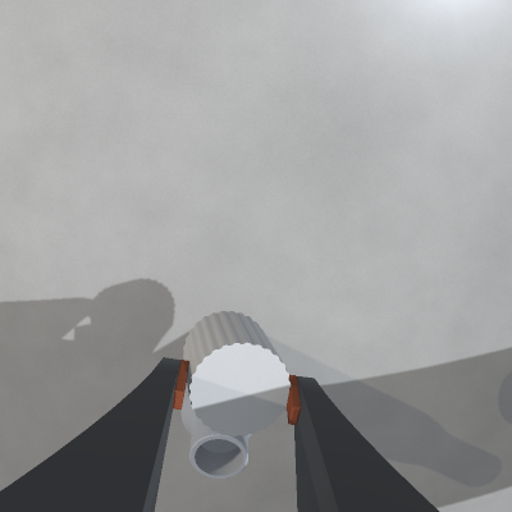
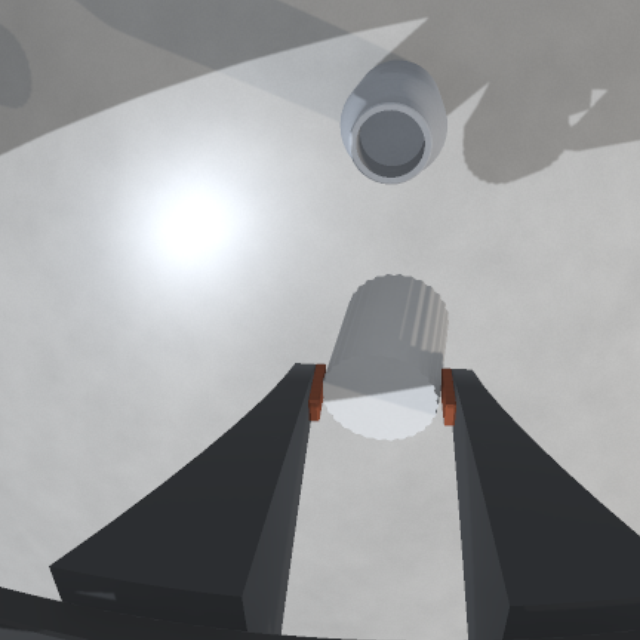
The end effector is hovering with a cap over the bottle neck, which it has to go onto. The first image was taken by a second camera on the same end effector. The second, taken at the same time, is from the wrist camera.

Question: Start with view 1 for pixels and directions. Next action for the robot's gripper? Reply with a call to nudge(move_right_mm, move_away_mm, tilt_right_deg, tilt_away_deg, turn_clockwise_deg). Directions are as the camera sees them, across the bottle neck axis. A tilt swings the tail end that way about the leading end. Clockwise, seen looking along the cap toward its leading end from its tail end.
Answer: nudge(-1.2, 43.5, -7, 11, 0)
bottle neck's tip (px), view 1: x=219, y=457
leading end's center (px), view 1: x=226, y=351
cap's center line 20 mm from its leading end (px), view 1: x=234, y=375
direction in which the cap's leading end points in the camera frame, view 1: [-0.15, -0.13, 0.98]
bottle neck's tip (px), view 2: x=390, y=144
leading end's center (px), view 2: x=398, y=316
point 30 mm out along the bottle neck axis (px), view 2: x=385, y=172
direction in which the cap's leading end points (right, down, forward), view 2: [0.13, -0.46, 0.88]
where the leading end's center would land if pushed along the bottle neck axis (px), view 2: x=398, y=311
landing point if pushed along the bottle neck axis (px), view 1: x=226, y=347
